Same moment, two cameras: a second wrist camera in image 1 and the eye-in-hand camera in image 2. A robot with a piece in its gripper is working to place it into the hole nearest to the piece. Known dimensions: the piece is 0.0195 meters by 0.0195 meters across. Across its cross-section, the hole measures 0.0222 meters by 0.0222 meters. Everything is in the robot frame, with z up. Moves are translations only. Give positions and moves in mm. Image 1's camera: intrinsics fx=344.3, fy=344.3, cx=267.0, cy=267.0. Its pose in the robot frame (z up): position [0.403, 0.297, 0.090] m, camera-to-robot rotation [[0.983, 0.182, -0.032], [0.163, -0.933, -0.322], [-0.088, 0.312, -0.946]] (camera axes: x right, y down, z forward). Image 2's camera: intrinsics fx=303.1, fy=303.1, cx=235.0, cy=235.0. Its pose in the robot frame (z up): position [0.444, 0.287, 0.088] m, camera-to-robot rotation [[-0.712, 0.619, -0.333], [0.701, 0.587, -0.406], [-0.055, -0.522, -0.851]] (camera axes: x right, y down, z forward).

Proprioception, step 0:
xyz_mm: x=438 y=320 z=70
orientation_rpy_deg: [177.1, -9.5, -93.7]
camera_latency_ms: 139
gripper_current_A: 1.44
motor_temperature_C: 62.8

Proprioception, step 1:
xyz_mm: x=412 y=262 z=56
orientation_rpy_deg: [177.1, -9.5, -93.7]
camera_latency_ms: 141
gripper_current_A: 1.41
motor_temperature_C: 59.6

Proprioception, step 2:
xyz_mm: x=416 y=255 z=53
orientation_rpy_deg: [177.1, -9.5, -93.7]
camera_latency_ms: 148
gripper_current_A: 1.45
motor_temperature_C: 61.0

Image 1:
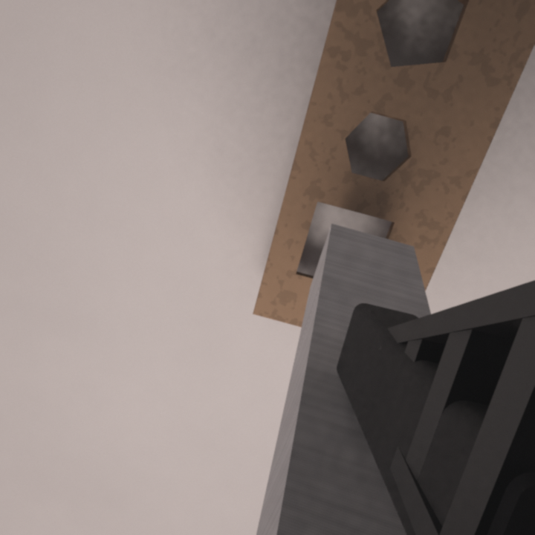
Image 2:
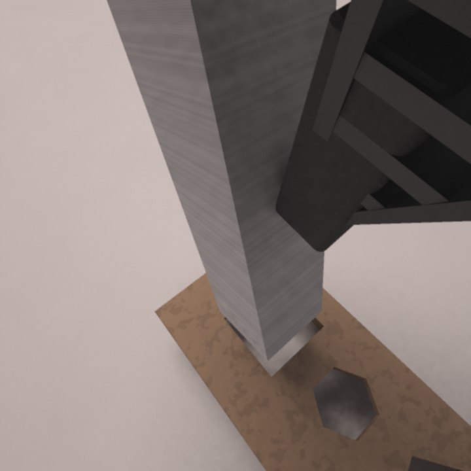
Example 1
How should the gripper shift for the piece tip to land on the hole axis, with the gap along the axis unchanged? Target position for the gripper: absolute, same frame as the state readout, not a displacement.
x=414 y=255 z=53

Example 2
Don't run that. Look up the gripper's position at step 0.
x=438 y=320 z=70

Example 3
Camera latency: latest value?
148 ms
